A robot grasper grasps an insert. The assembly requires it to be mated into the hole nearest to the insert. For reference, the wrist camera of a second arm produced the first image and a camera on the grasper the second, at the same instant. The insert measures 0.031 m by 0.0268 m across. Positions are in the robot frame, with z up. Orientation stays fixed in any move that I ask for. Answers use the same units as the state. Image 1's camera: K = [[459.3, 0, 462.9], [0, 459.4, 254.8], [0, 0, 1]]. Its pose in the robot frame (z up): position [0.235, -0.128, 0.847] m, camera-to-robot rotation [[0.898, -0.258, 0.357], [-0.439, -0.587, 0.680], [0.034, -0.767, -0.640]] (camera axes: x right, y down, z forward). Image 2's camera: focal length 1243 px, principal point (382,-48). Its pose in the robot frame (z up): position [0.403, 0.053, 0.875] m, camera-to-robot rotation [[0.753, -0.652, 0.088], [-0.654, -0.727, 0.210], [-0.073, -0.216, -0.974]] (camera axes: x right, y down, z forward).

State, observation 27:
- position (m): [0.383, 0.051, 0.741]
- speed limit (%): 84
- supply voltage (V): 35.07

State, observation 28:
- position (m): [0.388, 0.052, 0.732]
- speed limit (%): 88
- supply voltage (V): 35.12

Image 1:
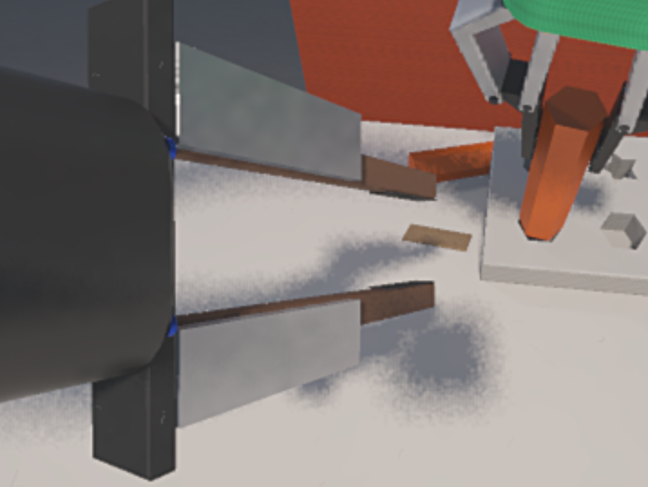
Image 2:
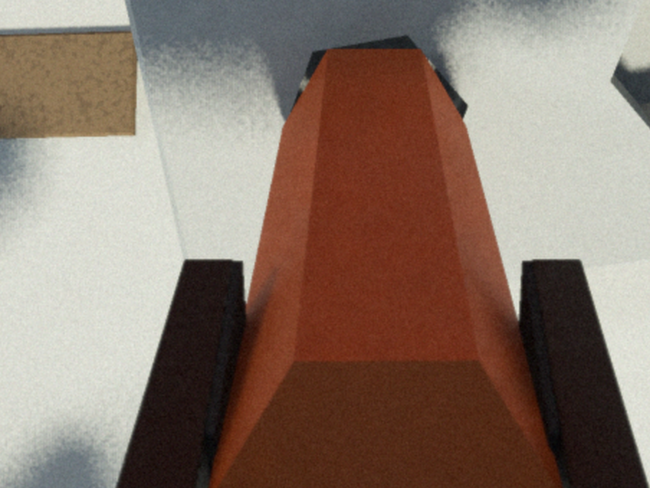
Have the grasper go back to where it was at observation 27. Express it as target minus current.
[-0.005, -0.001, 0.009]

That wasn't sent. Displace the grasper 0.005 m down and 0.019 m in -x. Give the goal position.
[0.369, 0.052, 0.727]
